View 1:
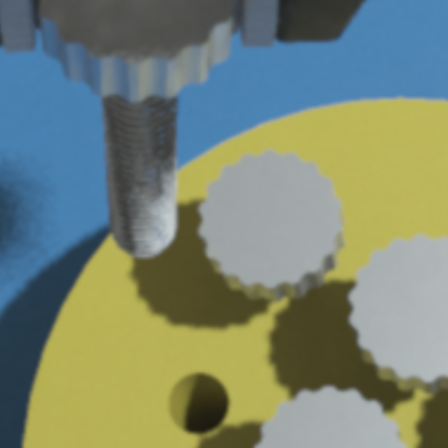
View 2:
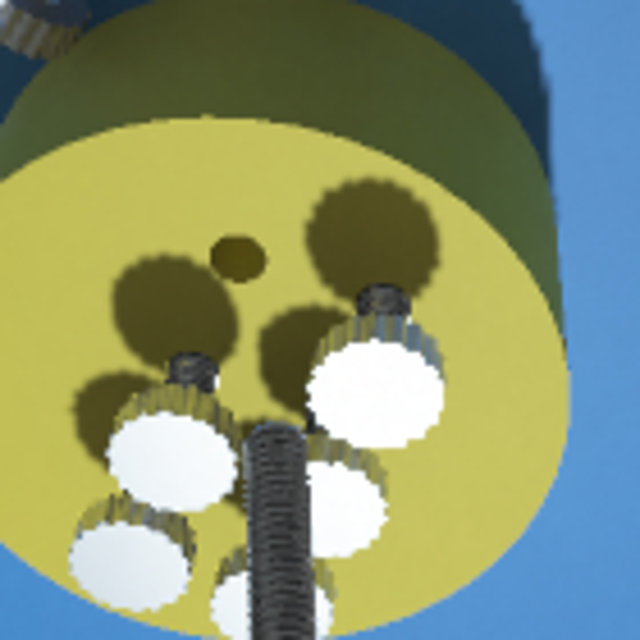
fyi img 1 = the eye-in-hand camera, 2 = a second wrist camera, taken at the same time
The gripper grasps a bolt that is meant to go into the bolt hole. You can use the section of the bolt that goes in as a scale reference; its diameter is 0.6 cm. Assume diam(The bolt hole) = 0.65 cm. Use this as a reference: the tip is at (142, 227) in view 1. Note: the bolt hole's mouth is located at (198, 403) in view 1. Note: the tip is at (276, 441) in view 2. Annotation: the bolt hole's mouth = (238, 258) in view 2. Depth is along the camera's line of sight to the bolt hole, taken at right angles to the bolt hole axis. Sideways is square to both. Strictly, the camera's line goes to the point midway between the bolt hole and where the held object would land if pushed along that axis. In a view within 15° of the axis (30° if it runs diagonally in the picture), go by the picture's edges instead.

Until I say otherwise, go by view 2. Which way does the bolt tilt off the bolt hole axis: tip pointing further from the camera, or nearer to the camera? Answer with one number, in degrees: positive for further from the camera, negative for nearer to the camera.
-6
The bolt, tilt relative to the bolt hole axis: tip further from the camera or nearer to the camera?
nearer
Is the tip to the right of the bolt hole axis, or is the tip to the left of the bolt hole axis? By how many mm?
right, 7 mm
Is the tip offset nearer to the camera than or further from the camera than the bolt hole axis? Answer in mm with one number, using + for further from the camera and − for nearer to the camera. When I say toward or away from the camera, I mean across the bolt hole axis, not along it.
-3
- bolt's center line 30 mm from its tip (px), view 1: (138, 68)
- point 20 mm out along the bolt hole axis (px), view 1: (170, 358)
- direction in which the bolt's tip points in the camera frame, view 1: [0.01, 0.51, 0.86]
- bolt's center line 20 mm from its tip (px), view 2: (282, 607)
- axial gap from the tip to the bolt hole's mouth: 35 mm
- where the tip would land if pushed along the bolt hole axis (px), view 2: (307, 245)
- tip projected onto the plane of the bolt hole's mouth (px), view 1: (196, 328)
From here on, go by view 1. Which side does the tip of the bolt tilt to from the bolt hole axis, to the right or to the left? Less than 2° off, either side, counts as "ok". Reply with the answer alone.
left
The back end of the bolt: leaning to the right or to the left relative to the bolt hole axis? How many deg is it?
right, 10°
